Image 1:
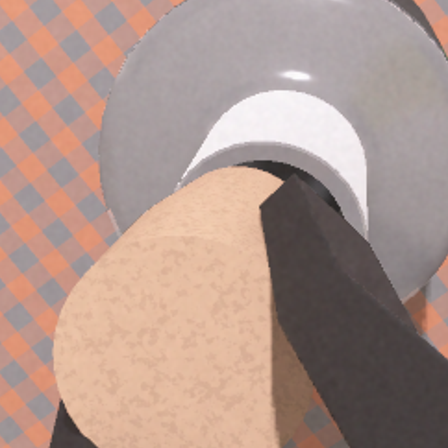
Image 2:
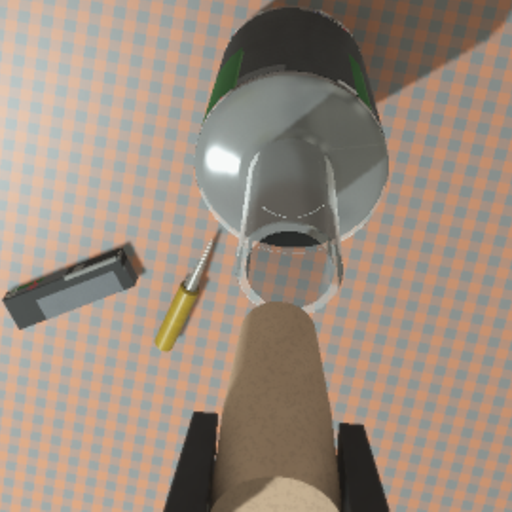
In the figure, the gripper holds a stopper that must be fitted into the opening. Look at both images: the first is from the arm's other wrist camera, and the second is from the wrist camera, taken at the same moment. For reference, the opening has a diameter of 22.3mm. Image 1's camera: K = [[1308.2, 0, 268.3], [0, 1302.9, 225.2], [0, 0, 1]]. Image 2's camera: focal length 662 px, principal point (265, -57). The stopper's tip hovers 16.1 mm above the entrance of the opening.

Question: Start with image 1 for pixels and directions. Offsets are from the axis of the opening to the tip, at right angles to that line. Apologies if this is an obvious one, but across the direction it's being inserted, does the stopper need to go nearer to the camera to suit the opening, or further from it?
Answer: further
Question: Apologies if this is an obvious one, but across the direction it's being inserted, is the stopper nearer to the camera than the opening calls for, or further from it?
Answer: nearer
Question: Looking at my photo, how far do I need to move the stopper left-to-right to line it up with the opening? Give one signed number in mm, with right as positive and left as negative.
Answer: +3 mm
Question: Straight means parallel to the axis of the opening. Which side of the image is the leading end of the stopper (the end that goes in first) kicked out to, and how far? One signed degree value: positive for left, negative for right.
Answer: -2°
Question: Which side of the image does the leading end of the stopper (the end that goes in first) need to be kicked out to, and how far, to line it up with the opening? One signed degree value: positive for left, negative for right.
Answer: 2°
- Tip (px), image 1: (239, 238)
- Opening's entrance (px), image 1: (263, 242)
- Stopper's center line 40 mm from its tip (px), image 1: (187, 353)
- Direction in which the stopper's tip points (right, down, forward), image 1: [0.09, -0.25, 0.96]
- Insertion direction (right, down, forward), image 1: [0.07, -0.25, 0.97]
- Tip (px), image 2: (278, 334)
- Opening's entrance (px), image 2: (289, 270)
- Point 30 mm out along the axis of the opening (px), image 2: (287, 366)
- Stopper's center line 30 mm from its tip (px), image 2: (276, 460)
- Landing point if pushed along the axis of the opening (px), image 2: (279, 285)
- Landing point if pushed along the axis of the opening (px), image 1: (250, 206)
